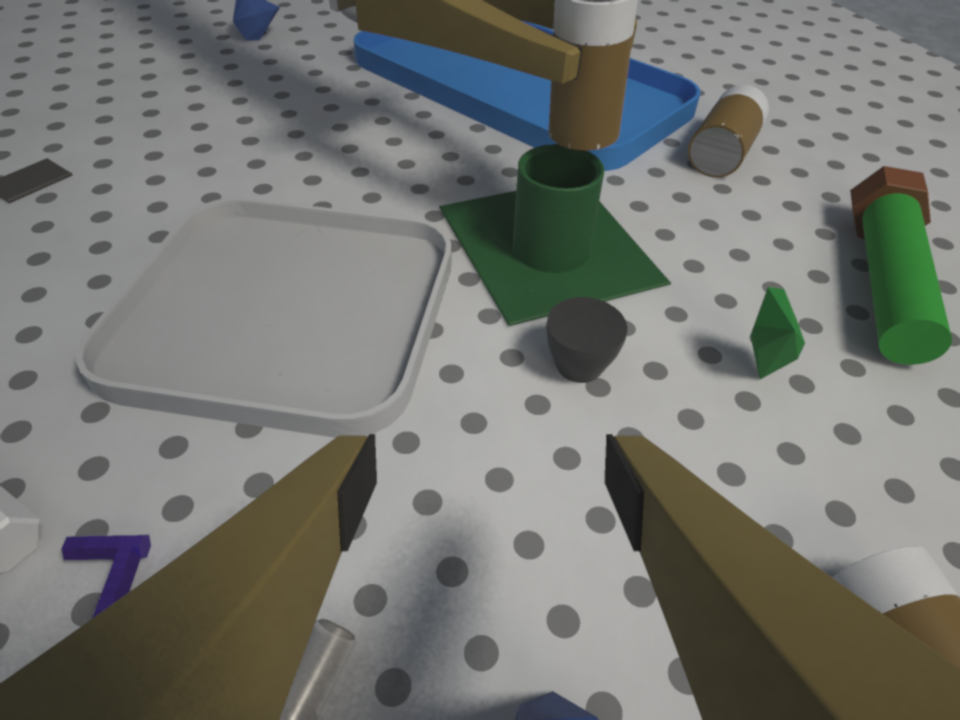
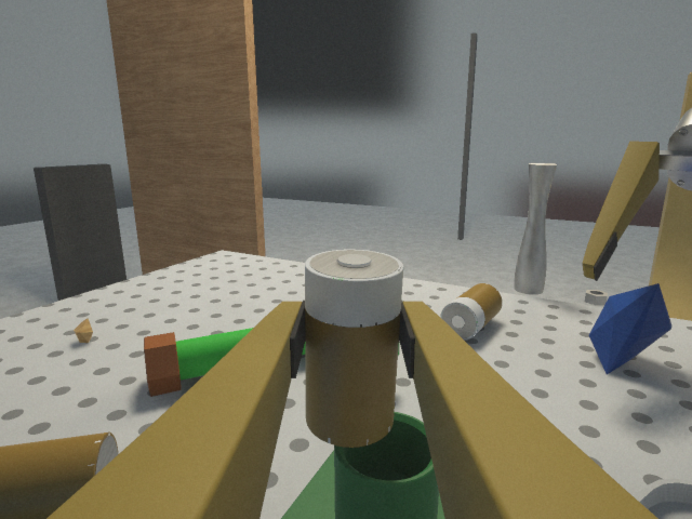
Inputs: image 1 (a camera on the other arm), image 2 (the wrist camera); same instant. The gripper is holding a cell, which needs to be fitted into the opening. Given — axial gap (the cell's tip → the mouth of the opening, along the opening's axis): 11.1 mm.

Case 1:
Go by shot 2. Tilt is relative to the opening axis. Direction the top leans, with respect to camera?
Toward the camera.
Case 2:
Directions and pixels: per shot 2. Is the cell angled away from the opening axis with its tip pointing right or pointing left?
Left
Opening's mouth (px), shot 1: (561, 165)
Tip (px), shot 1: (583, 133)
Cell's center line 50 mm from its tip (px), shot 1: (594, 18)
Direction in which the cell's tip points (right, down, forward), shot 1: [0.02, 0.68, 0.74]
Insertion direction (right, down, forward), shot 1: [-0.03, 0.67, 0.74]
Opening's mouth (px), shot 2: (387, 442)
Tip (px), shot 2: (349, 416)
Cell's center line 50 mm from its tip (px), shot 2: (353, 293)
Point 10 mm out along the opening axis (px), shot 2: (387, 419)
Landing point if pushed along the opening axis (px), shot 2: (349, 441)
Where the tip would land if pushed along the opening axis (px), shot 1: (580, 154)
